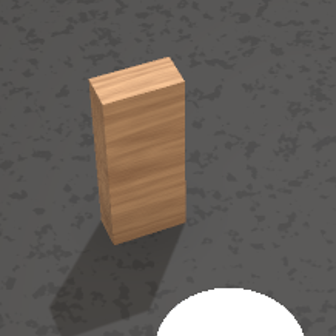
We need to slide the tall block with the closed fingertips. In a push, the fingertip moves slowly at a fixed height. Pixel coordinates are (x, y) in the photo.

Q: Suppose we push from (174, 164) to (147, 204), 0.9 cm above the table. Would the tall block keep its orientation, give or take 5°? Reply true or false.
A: false
